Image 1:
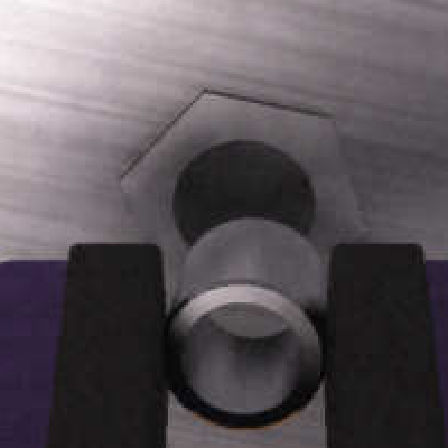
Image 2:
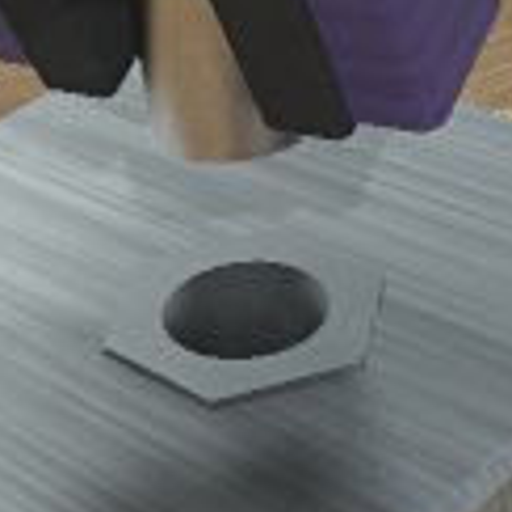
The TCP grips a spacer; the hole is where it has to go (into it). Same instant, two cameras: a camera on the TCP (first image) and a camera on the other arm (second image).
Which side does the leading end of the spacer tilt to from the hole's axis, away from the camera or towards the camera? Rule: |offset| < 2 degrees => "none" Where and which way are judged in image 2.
towards

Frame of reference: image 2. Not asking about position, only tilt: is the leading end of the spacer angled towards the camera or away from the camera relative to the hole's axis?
towards

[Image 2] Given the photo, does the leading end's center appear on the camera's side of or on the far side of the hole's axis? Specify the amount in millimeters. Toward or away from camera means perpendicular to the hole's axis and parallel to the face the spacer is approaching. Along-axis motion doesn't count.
camera's side, 0.6 mm
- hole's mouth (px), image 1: [244, 207]
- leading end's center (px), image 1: [253, 288]
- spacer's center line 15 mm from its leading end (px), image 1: [242, 355]
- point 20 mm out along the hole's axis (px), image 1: [243, 294]
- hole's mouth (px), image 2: [245, 308]
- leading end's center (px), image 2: [232, 130]
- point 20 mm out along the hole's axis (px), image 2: [221, 115]
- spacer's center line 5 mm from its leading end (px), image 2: [226, 74]
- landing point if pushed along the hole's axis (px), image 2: [253, 310]
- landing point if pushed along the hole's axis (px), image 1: [252, 207]

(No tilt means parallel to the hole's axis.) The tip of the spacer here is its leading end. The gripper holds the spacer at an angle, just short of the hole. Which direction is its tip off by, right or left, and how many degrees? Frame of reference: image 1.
Right, 4 degrees

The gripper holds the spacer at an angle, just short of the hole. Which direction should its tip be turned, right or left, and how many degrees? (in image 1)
Left, 4 degrees
